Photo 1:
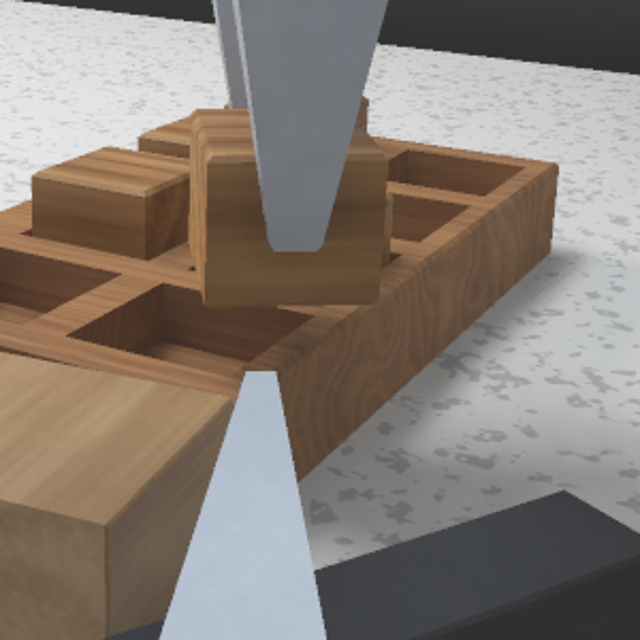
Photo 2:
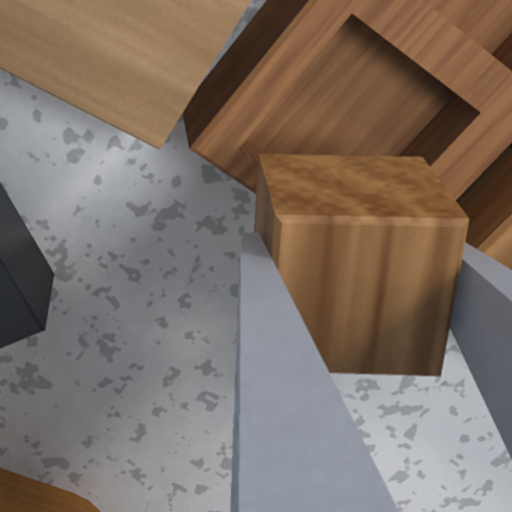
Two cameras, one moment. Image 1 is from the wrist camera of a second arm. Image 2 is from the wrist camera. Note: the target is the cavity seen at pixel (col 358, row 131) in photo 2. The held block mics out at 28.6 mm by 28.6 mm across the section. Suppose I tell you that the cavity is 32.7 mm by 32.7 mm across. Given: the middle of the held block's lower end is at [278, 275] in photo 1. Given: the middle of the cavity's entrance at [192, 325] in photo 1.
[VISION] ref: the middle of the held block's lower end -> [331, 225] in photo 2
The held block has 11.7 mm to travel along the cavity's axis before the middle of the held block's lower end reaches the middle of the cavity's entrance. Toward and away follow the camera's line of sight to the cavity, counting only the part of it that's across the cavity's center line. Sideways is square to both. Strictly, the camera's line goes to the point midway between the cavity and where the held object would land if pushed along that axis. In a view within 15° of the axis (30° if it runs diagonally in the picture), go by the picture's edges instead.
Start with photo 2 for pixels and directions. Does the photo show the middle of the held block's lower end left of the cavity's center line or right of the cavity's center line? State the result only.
Left
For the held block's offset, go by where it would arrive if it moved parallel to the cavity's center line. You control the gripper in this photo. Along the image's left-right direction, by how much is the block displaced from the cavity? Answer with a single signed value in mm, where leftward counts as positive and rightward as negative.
+13.3 mm
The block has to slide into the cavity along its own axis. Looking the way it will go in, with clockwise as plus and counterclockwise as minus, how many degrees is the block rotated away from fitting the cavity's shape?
-35.7°
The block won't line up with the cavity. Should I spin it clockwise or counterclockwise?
Spin it 35.7° clockwise.
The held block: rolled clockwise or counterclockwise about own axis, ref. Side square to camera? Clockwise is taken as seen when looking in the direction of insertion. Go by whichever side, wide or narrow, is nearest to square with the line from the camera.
Clockwise
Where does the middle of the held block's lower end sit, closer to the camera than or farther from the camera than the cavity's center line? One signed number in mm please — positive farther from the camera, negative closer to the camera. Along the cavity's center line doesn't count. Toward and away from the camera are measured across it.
8.1
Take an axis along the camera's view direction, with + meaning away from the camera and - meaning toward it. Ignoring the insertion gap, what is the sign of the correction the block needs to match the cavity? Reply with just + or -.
-
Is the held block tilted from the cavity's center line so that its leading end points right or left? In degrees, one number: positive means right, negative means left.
2.2
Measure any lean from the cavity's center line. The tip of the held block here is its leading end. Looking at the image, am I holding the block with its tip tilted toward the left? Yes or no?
No
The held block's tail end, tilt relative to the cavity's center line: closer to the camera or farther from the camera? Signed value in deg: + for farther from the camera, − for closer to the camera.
-1.8
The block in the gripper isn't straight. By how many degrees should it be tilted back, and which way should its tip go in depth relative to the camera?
1.8°, tip toward the camera
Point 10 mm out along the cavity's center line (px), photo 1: [193, 272]
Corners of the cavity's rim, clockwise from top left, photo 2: [351, 13], [481, 112], [364, 236], [238, 149]
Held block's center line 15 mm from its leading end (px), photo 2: [348, 266]
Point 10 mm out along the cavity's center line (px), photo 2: [373, 150]
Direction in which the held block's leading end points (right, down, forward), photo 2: [0.05, -0.38, 0.93]
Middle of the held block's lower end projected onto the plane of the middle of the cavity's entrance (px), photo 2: [317, 197]
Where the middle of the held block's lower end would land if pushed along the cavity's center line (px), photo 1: [276, 338]
